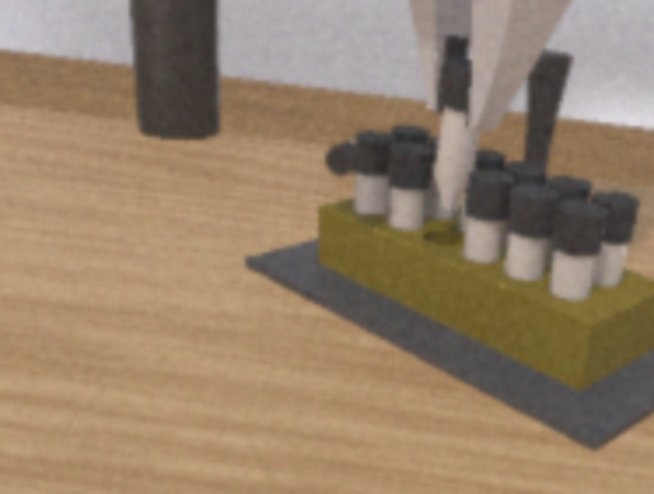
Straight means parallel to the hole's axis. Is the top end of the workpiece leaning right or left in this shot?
Right.
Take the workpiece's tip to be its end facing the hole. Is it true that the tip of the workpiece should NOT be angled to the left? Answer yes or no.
yes
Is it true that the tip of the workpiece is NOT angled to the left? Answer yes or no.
no
